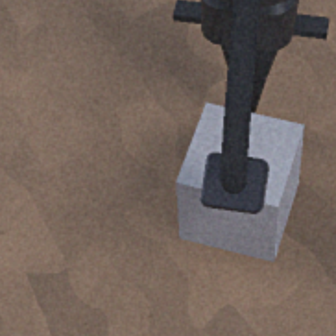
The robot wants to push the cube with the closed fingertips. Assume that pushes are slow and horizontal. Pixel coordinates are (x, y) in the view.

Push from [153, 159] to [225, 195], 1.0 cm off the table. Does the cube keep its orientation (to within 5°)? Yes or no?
Yes

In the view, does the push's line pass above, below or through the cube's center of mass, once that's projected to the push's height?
Through it

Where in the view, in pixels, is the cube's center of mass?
[240, 183]
